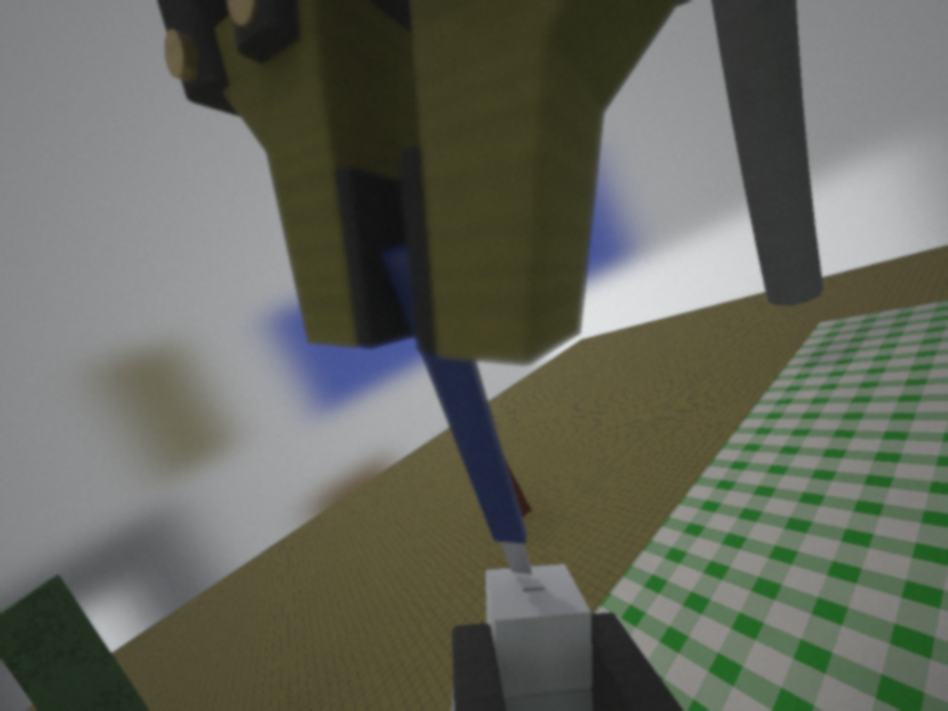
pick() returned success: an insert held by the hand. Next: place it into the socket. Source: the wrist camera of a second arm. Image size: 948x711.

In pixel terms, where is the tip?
(522, 571)
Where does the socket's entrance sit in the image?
(533, 589)
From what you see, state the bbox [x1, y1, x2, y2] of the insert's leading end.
[512, 568, 532, 574]
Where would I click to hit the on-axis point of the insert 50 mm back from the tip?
(461, 392)
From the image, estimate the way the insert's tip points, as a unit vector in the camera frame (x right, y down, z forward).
[0.24, 0.81, 0.53]
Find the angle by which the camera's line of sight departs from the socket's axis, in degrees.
55°
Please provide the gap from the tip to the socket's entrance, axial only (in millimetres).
1.6 mm
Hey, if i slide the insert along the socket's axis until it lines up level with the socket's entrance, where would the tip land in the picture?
(522, 579)
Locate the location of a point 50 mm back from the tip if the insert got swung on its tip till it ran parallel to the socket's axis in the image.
(517, 335)
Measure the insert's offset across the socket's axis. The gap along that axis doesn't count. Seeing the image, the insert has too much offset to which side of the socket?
The left
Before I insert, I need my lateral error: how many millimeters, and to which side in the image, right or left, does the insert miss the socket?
2.3 mm, left
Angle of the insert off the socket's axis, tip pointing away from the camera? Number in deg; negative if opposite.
33
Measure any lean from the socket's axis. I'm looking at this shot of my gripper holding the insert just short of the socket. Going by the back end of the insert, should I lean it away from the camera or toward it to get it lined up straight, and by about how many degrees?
Away from the camera, 33°
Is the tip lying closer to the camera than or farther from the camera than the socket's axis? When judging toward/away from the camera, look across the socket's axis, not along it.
farther
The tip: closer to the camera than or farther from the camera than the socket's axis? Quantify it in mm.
farther, 2.9 mm
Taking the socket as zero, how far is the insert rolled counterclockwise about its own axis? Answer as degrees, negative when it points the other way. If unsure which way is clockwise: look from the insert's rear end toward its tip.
-22
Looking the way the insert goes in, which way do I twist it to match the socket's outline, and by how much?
Counterclockwise, 22°
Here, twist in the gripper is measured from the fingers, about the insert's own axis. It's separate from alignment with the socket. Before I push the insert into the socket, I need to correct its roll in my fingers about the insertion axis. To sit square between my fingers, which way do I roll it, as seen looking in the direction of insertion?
Clockwise
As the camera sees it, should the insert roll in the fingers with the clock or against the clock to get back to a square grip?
with the clock
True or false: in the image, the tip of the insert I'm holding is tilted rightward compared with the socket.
True
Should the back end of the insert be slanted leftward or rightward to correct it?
It should be slanted rightward.
